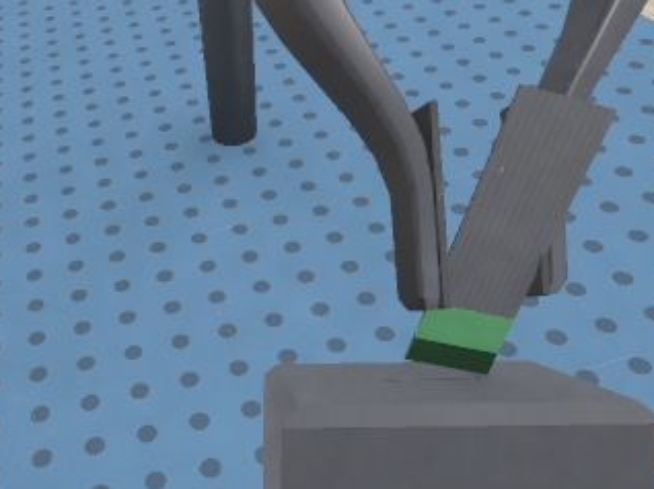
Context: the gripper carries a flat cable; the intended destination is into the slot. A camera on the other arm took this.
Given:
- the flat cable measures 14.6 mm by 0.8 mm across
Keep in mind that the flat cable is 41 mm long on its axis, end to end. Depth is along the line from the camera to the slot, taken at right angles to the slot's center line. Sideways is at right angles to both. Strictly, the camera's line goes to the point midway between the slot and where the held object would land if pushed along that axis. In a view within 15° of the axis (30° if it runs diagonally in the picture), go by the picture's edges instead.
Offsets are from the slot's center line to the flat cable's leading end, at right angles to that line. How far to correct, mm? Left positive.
2 mm
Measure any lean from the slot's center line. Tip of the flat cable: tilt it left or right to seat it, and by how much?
Right by 18.1°
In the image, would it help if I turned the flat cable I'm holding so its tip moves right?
Yes
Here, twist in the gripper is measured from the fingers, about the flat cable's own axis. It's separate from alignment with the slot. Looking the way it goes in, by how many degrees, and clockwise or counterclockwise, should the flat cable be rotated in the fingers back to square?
It should be rotated 9.4° counterclockwise back to square.
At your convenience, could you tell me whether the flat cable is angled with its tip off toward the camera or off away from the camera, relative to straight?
Away
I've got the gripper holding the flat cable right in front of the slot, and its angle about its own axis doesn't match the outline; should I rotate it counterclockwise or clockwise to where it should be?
Rotate it 5.7° clockwise.
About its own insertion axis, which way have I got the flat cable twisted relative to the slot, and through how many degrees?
Counterclockwise, through 5.7 degrees.
